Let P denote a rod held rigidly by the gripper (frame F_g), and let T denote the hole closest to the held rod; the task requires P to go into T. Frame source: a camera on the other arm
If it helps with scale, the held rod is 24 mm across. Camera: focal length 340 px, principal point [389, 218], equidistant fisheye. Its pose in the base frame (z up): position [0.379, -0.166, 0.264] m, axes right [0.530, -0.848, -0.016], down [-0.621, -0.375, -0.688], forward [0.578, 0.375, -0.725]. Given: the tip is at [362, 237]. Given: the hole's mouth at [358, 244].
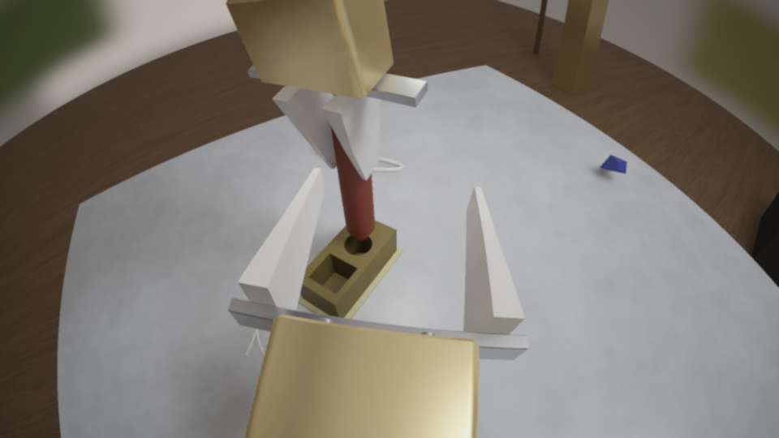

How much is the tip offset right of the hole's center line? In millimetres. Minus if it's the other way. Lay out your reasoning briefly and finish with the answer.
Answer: Tip at [362, 237], hole at [358, 244]
Gap along the axis ≈ 2.7 mm
Pushed straight in, it lands at [362, 239]
Its miss has a component of 4.7 px right
Scale that way ≈ 1.17 px/mm
Offset = 4.7 / 1.17 = 4.0 mm
Answer: 4.0

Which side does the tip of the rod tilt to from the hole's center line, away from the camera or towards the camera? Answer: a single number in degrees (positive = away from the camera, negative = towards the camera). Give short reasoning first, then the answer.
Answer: If it were straight, the rod would be seen about 41° from end-on
It's seen about 41° from end-on
Its top leans 41 - 41 = 0°
Answer: 0

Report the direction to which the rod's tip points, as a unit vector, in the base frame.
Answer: [0.00, 0.00, -1.00]

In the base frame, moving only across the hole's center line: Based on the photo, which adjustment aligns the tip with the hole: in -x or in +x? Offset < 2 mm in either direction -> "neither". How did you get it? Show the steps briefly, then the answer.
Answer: Move right ≈ -4.0 mm, along [0.65, -0.76, 0.00]
Move away from the camera ≈ -4.3 mm, along [0.76, 0.65, 0.00]
x: -4.0 × 0.65 + -4.3 × 0.76 = -5.9 mm
Answer: -x

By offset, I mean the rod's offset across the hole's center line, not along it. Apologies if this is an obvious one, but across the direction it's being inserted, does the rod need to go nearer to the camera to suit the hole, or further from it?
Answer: nearer

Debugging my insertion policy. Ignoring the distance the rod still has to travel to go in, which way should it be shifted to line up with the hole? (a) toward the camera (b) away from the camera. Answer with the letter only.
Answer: a

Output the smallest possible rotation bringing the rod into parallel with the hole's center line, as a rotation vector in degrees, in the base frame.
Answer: [0, 0, 0]
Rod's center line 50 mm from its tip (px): [357, 194]
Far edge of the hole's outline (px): [356, 233]
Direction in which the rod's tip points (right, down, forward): [0.02, 0.69, 0.73]
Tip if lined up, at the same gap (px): [357, 242]
